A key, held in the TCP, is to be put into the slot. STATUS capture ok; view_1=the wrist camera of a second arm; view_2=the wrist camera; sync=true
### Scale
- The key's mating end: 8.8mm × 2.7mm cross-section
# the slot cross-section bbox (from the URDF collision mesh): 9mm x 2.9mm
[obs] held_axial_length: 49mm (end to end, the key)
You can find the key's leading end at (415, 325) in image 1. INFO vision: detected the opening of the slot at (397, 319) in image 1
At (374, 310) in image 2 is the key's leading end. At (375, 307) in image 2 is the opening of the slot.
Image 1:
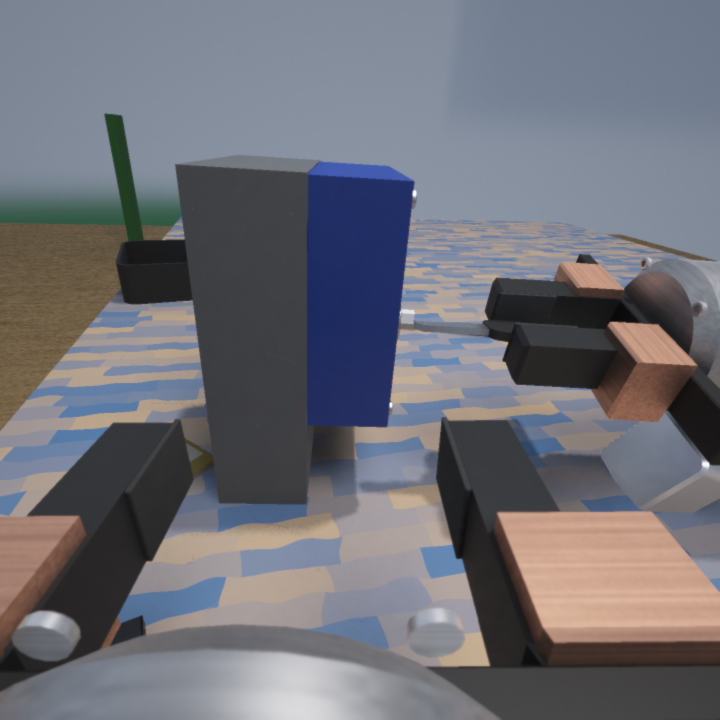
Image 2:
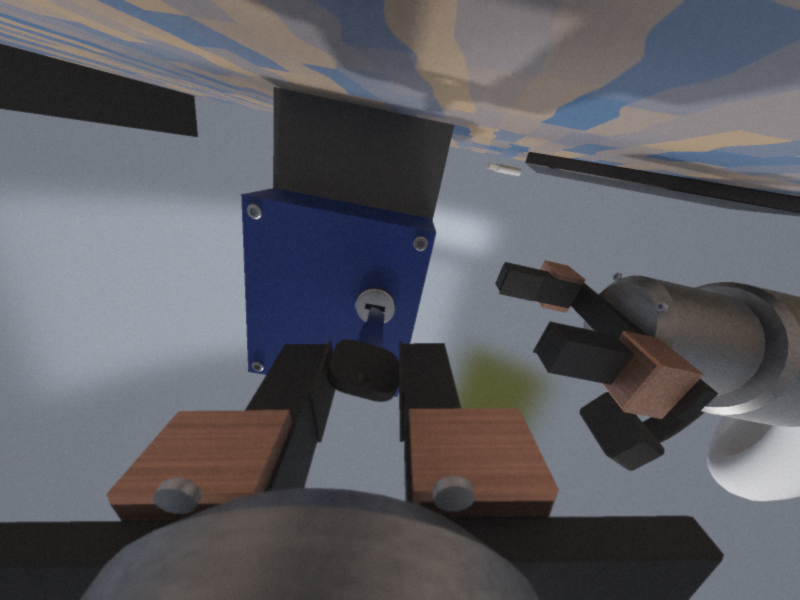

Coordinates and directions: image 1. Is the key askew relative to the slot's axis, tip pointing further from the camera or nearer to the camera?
further
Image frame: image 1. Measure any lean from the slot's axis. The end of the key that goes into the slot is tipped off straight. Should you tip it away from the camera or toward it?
toward
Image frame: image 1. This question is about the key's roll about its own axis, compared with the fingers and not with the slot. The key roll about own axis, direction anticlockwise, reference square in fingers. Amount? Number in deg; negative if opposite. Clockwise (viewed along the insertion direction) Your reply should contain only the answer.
-20
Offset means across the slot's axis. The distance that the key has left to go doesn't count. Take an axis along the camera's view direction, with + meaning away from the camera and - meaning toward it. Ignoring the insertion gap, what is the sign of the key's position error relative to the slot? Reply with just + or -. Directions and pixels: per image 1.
+
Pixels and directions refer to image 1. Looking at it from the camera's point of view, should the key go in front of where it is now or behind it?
front
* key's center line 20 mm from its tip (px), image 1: (466, 328)
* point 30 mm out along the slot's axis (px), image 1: (474, 322)
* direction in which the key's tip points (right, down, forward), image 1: [-1.00, -0.06, -0.02]
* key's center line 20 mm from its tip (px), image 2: (370, 336)
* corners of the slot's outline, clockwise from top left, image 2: (365, 303), (385, 306), (384, 312), (364, 308)
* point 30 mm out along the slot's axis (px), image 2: (365, 345)
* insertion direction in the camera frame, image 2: [0.04, -0.42, 0.91]
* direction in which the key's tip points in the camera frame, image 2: [-0.01, -0.43, 0.90]
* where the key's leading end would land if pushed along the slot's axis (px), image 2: (375, 303)
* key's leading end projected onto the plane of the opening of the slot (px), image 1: (397, 324)
